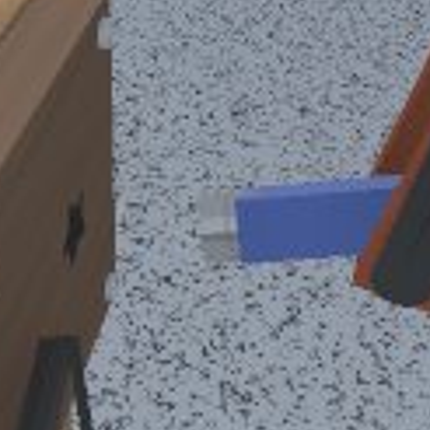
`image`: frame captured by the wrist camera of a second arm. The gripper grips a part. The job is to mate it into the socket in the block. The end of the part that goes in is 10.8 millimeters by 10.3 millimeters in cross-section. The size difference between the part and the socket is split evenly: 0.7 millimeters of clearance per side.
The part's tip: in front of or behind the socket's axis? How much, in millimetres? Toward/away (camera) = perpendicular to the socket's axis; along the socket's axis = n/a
Unclear from this view: probably between 9.0 mm in front and 1.0 mm behind. I'd look again from closer, or from another side.

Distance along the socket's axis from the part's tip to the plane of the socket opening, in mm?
19.9 mm

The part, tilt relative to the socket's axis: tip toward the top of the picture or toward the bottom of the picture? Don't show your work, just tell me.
Down

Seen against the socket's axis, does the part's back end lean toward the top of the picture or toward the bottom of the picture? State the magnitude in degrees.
Up, 12°

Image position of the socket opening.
(74, 229)

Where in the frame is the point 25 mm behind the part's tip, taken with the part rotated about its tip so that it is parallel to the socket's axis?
(364, 250)

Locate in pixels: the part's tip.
(202, 227)

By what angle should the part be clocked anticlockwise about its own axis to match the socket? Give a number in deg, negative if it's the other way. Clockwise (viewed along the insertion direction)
27

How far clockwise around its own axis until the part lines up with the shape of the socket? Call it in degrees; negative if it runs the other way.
-27

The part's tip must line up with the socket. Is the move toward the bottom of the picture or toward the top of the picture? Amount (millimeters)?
Down, 2.9 mm

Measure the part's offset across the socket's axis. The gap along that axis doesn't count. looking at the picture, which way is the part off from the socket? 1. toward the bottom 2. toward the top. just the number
2
